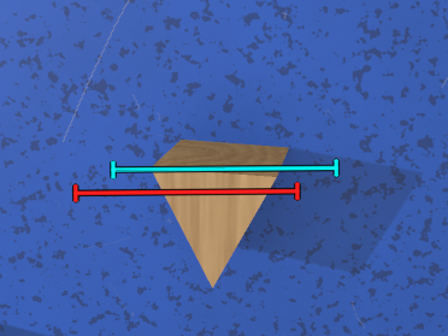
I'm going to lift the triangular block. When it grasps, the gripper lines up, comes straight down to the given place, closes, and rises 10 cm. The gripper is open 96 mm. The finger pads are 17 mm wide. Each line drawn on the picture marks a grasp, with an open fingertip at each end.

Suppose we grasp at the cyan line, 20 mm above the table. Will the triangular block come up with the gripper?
Yes
